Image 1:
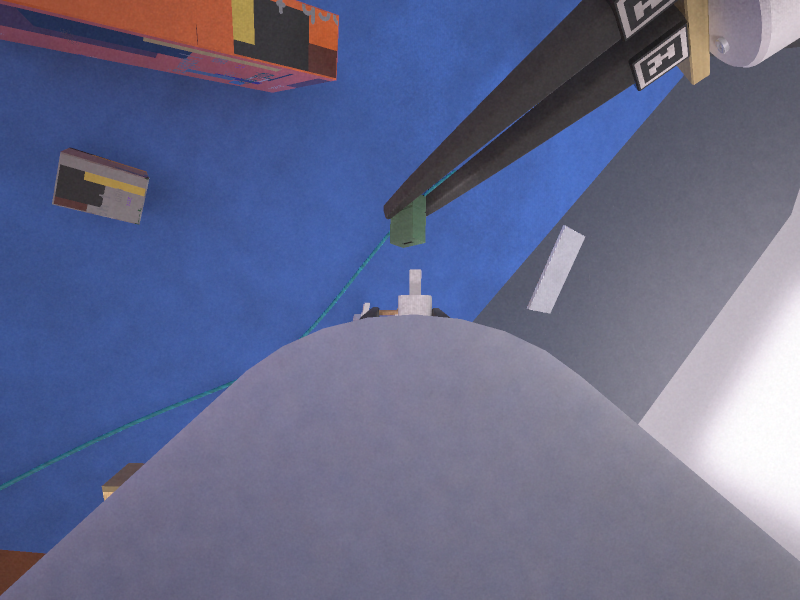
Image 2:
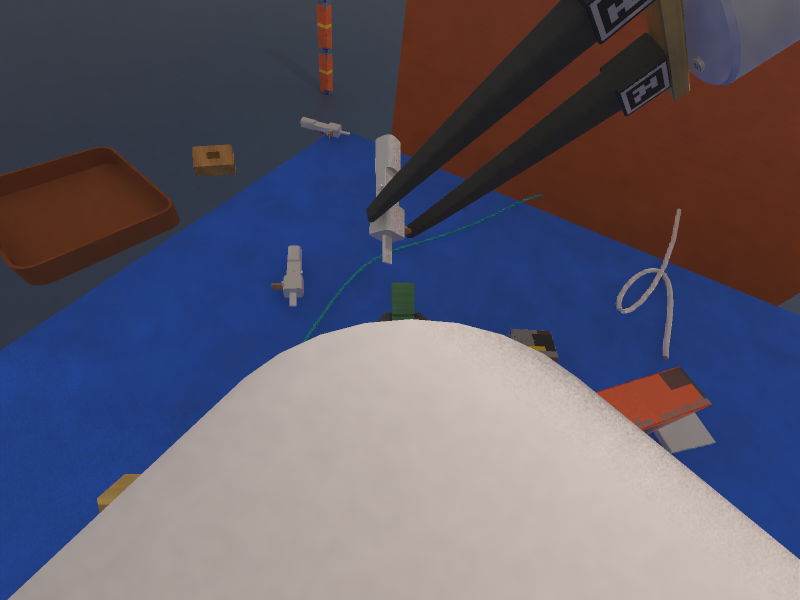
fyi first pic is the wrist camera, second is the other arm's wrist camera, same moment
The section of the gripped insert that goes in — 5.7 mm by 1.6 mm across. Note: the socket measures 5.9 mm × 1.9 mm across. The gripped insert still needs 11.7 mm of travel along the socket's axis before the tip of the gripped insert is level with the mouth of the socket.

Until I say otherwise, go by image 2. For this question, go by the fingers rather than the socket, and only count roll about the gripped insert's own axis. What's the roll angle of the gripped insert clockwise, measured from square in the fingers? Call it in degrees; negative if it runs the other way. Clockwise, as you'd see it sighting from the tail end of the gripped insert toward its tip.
-7

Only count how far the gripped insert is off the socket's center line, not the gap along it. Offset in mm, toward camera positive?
-1 mm

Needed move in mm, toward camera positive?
1 mm

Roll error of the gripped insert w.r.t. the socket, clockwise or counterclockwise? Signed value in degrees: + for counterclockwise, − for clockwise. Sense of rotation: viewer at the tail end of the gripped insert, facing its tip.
-34

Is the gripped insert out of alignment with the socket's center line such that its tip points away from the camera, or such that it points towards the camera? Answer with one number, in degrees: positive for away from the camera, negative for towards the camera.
0
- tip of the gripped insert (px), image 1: (415, 269)
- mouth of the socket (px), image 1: (407, 242)
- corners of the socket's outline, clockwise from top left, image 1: (401, 243), (411, 241), (413, 242), (404, 244)
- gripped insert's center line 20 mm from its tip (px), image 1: (415, 309)
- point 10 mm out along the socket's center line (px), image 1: (407, 263)
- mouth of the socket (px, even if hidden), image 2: (402, 286)
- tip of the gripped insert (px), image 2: (387, 263)
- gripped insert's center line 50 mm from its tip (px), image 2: (387, 169)
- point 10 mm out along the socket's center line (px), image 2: (402, 266)
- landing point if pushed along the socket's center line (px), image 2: (387, 286)
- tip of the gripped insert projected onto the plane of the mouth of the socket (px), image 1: (415, 246)

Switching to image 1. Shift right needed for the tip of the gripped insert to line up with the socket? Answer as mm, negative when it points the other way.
-4

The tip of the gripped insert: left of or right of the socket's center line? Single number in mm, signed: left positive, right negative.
-4
